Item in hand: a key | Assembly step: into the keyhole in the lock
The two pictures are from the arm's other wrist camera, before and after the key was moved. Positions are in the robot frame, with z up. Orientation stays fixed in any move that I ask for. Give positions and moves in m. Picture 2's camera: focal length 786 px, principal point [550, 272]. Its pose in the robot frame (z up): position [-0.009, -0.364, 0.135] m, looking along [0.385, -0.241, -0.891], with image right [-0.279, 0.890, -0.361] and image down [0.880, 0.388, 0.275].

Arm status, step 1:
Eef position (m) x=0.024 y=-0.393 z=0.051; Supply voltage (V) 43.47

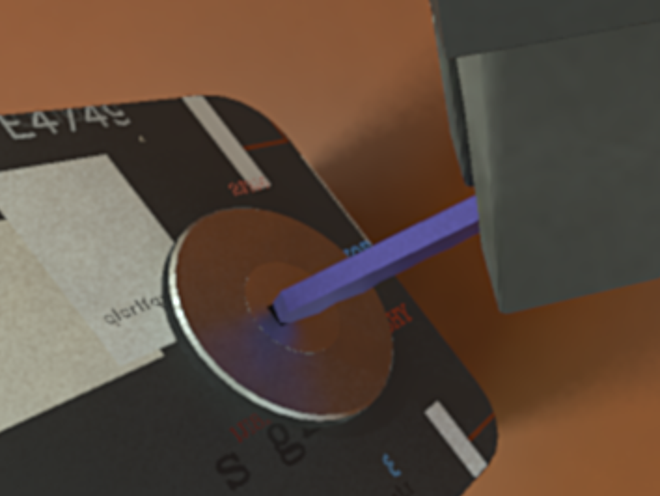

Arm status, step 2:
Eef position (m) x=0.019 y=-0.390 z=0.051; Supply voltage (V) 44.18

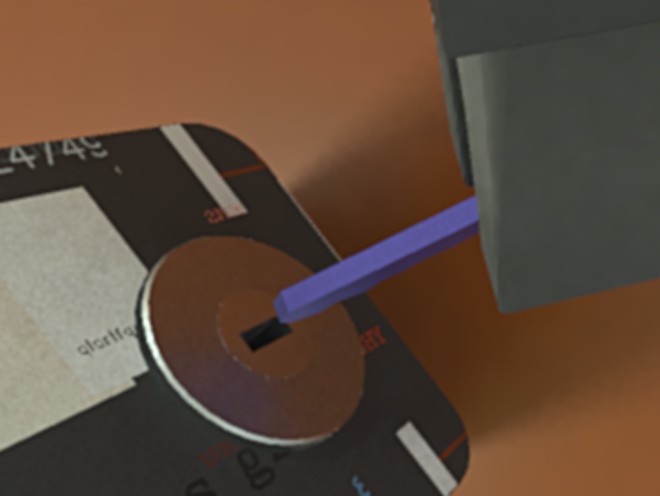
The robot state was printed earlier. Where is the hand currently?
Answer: x=0.019 y=-0.390 z=0.051
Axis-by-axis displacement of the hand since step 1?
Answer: x=-0.005 y=0.003 z=0.000
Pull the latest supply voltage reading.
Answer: 44.18 V
